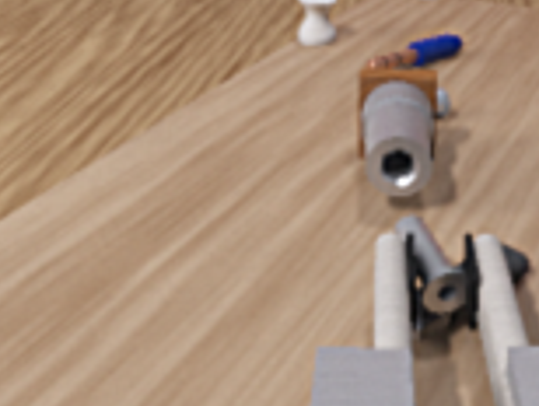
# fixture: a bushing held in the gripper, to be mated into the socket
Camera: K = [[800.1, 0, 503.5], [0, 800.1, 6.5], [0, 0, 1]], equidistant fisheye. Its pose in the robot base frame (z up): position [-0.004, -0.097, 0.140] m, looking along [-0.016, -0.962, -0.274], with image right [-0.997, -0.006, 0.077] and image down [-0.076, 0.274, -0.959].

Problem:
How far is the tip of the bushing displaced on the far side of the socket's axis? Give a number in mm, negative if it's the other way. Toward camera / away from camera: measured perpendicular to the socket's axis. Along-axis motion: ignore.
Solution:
1.5

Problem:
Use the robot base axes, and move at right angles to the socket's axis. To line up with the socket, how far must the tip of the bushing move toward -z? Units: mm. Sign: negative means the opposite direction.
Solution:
-1.4

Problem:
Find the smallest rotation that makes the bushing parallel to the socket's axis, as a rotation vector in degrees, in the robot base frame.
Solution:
[3, 0, -17]

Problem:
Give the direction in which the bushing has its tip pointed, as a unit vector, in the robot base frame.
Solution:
[0.43, -0.90, 0.04]

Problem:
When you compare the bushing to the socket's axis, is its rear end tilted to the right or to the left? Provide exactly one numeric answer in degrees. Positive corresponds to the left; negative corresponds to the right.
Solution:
-17

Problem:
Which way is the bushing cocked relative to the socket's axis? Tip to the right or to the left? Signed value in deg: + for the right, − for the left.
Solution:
-17

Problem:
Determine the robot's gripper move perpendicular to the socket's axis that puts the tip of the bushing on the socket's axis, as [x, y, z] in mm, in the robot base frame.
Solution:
[2.8, 0.4, 1.4]

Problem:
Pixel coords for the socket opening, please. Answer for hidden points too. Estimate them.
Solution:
[398, 167]

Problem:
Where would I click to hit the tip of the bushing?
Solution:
[410, 230]

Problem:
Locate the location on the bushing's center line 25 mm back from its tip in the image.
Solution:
[441, 282]

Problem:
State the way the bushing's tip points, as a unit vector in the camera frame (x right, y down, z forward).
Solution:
[-0.42, -0.32, 0.85]

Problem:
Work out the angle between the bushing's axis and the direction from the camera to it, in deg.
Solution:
40°

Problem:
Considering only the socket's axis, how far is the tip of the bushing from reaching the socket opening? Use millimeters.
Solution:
35.8 mm

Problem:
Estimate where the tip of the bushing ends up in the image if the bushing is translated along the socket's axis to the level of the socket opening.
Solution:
[407, 171]
